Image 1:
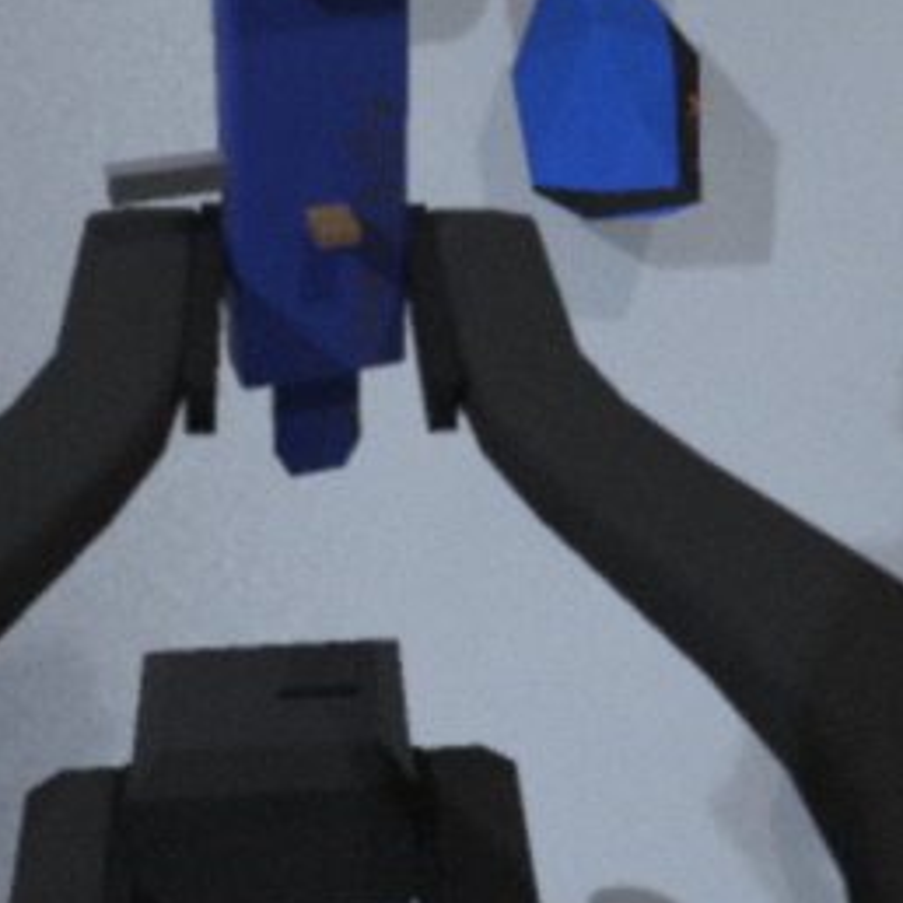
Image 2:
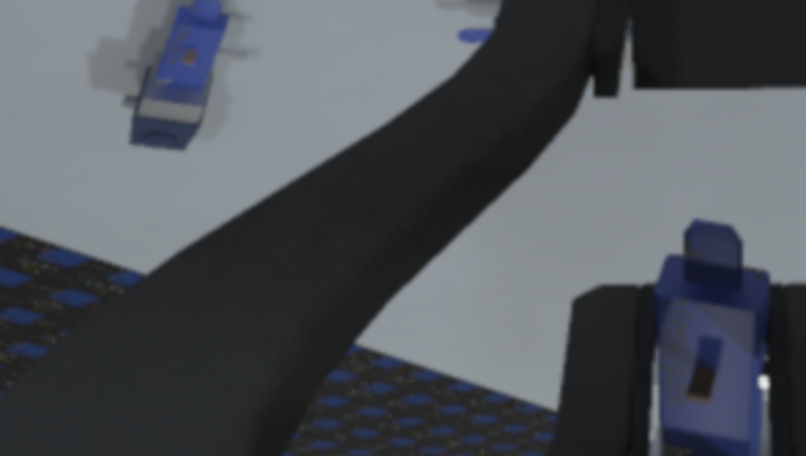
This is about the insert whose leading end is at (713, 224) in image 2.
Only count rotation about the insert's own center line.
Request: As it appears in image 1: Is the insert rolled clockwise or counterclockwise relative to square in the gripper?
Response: Counterclockwise

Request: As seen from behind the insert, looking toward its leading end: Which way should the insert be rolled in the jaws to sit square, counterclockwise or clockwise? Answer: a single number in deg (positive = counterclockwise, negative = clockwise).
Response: -14

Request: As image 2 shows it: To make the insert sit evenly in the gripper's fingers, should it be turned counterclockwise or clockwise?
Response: Counterclockwise

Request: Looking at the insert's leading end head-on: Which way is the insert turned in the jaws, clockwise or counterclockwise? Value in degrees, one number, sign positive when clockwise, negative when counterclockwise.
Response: 14
